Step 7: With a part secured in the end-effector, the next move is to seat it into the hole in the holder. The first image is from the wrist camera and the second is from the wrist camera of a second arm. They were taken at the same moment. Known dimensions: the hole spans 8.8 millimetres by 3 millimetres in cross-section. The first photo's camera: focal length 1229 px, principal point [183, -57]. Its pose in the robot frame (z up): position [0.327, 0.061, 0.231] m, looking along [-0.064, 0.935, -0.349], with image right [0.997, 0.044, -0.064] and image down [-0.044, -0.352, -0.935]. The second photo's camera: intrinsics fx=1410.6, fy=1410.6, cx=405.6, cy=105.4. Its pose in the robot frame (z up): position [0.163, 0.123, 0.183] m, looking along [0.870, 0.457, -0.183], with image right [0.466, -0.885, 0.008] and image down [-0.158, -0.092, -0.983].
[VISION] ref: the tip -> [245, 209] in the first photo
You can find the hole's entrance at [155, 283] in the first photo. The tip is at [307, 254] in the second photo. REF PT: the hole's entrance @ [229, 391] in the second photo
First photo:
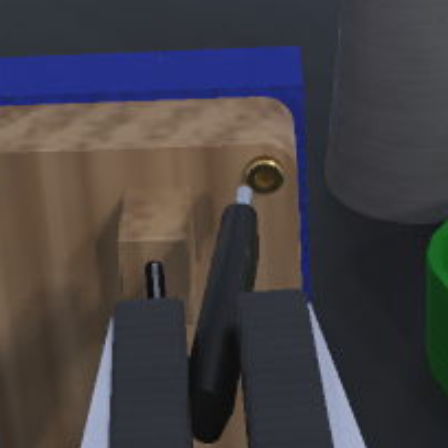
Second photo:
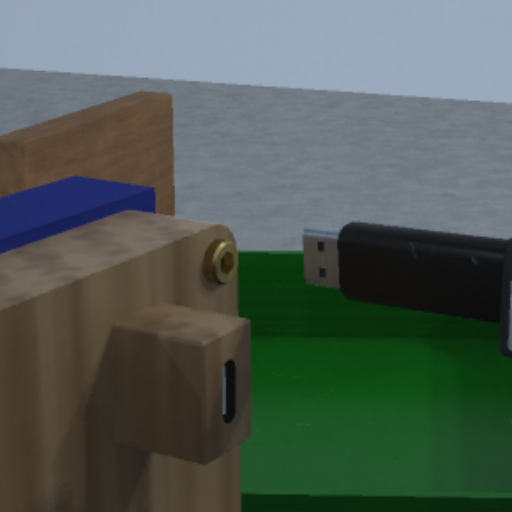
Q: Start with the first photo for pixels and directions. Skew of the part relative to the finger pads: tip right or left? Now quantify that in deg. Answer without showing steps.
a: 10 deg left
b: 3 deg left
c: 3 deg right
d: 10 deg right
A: d
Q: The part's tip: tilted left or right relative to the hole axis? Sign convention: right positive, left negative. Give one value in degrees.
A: 6
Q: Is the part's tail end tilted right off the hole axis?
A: No
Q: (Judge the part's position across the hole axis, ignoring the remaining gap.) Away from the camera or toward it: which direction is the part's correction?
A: Away from the camera.
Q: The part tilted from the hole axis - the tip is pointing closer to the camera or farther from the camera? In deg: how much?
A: Farther, 3 deg
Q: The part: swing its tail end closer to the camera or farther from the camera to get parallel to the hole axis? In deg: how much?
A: Farther, 3 deg
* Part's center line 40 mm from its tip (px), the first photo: [213, 374]
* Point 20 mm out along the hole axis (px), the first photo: [146, 368]
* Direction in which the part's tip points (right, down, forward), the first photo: [0.15, -0.30, 0.94]
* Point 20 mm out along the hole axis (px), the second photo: [361, 421]
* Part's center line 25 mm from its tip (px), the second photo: [462, 276]
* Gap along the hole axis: 2.9 mm
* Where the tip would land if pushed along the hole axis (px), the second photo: [290, 251]
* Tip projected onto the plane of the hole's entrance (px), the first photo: [245, 198]
